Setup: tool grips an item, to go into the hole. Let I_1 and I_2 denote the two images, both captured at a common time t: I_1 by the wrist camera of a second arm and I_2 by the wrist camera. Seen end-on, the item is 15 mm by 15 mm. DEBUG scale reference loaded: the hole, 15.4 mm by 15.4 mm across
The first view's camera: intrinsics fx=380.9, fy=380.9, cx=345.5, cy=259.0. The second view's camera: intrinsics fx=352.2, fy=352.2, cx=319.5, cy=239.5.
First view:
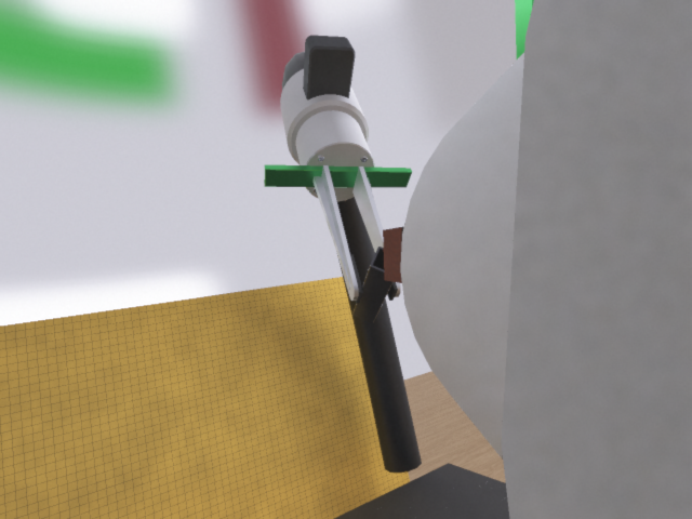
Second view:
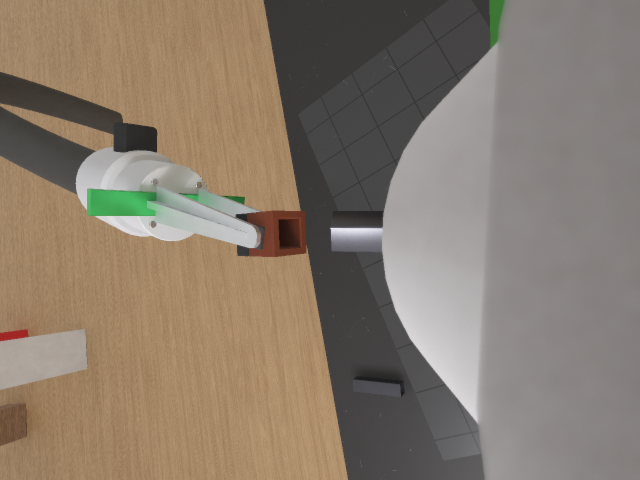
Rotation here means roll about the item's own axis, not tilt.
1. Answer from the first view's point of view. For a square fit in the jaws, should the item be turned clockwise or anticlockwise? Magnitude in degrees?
Anticlockwise, 33°
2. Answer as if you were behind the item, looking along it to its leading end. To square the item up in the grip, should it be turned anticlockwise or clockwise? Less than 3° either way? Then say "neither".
Clockwise
